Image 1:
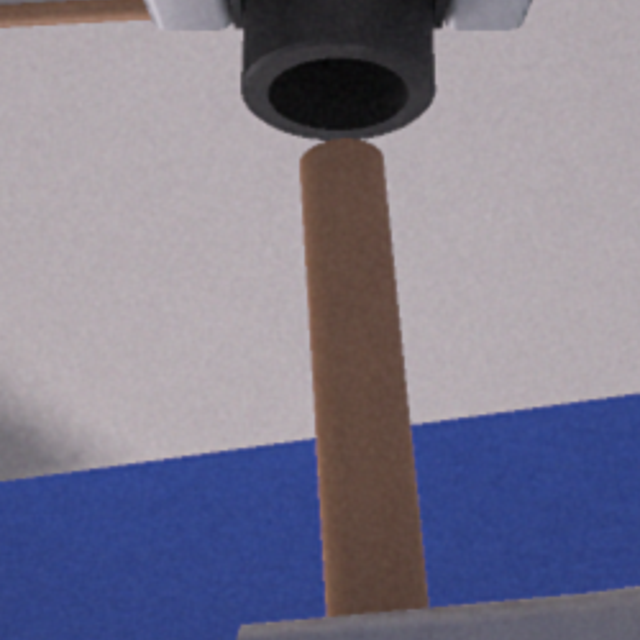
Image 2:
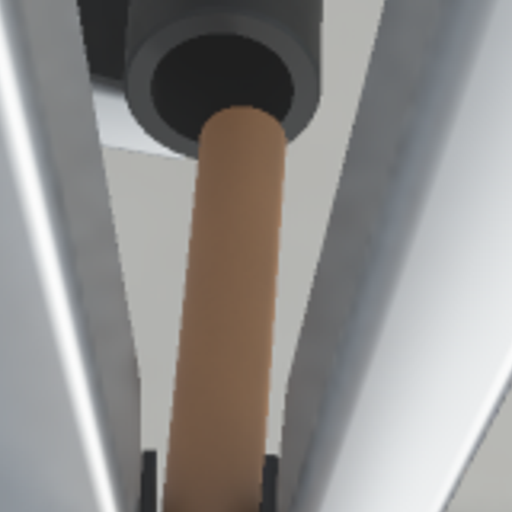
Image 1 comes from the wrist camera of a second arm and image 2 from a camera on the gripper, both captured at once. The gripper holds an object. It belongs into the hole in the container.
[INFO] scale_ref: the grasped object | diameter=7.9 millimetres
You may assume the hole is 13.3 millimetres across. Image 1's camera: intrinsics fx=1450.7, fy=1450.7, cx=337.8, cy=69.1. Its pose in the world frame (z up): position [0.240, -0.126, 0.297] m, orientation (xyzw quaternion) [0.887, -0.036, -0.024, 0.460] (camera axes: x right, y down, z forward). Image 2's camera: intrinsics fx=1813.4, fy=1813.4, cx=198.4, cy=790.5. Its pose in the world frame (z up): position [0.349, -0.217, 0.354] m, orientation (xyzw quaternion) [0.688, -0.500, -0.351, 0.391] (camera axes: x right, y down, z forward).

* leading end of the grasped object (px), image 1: (341, 161)
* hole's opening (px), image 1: (338, 95)
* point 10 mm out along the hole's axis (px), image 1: (338, 190)
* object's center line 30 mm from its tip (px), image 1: (367, 477)
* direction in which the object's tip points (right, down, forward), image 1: [-0.07, -0.81, 0.58]
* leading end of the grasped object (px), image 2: (243, 143)
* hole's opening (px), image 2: (222, 91)
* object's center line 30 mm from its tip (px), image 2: (221, 387)
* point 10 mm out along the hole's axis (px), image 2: (218, 172)
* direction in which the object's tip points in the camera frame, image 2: [0.07, -0.86, 0.51]
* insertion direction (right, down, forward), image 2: [0.04, -0.90, 0.44]
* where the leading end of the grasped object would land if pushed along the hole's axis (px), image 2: (244, 95)
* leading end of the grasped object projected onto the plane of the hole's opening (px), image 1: (341, 107)
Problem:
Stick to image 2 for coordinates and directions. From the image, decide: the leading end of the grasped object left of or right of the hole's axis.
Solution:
right
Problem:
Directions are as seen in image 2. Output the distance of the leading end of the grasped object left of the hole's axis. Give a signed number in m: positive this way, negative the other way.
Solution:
-0.0021
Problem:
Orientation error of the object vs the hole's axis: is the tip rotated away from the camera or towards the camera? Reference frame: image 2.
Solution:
away
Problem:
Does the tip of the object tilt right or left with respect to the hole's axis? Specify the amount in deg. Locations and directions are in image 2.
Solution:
right, 2 degrees
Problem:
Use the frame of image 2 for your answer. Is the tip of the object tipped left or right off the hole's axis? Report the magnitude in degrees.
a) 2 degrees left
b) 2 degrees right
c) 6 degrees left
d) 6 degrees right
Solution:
b
